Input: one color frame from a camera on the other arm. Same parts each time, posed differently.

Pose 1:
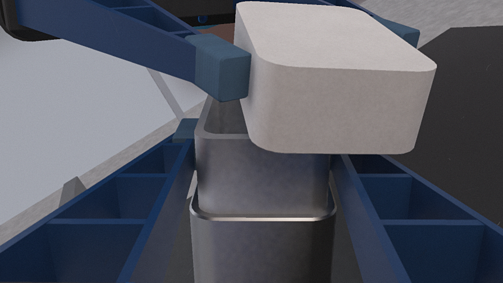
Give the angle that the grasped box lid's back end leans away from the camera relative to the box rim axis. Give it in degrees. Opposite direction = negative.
-5.6
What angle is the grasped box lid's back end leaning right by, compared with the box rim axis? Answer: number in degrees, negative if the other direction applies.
5.8
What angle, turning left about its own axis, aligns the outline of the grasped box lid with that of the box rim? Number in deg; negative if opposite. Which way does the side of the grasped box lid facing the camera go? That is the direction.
8.7
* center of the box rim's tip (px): (262, 104)
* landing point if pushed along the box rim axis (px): (309, 117)

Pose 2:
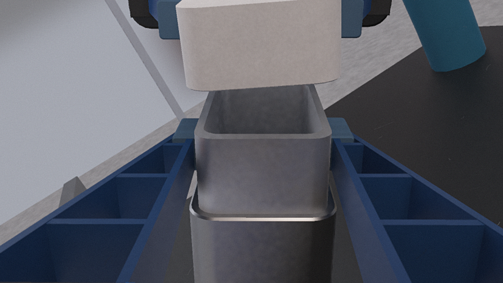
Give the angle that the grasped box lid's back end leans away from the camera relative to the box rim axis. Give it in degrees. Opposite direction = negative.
-1.4
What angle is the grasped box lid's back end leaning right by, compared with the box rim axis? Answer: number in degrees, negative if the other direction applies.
-3.7
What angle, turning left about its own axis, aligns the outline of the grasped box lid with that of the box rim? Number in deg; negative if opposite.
0.4
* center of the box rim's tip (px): (262, 104)
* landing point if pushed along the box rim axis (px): (262, 101)

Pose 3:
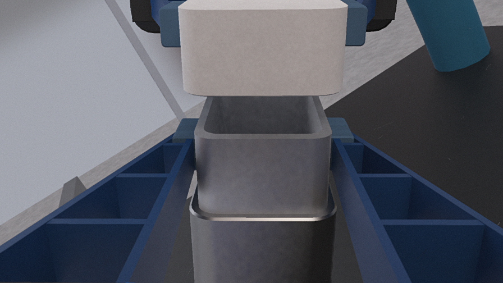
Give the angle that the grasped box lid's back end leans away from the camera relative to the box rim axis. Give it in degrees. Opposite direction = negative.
0.0
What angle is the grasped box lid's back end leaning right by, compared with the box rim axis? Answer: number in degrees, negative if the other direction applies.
0.0
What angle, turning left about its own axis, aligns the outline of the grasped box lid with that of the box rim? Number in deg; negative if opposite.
0.0
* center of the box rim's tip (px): (262, 104)
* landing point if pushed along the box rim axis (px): (262, 104)

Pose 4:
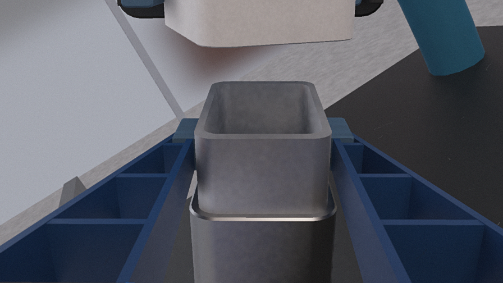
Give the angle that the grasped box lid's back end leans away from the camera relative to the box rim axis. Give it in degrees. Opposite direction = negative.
2.2
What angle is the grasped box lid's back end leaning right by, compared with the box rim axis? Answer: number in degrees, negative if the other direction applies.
0.0
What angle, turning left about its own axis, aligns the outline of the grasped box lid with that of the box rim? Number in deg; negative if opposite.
20.2
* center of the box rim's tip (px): (262, 104)
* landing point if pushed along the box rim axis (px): (248, 105)

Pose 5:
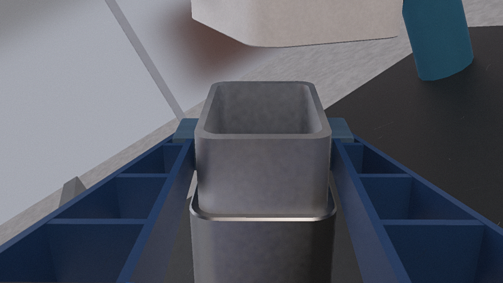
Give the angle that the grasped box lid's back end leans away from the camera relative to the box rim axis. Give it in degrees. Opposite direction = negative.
0.0
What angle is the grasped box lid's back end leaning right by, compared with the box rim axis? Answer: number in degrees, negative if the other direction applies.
0.0
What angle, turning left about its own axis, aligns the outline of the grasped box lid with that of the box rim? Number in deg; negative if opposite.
22.6
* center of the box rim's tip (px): (262, 104)
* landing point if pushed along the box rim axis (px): (282, 108)

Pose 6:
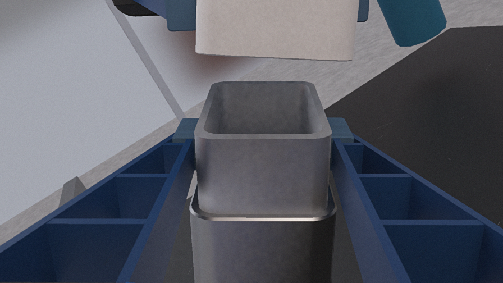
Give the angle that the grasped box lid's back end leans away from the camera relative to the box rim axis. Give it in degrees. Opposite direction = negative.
7.9
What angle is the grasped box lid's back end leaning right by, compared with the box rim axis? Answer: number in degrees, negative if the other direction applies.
3.3
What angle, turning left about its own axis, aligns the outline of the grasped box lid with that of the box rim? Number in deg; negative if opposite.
6.1
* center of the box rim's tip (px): (262, 104)
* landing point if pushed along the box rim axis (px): (264, 101)

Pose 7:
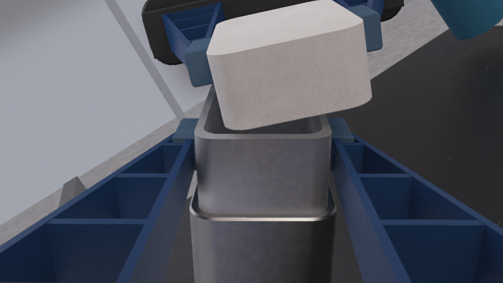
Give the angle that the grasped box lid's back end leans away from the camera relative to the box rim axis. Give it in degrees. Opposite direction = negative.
-1.1
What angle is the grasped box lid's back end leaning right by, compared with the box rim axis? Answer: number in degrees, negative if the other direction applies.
-11.3
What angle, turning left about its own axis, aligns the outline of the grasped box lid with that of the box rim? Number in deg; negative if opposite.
2.0
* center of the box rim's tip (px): (262, 104)
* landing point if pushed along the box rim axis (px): (289, 99)

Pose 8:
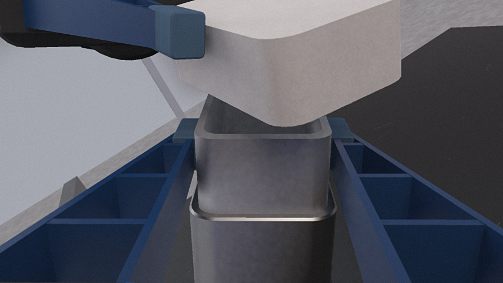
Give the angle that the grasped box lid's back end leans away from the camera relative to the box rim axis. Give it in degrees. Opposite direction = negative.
-6.4
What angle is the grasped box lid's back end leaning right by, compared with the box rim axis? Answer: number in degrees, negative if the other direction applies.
-8.6
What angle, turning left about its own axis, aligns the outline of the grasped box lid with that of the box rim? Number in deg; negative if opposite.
33.8
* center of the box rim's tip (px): (262, 104)
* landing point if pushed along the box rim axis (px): (279, 113)
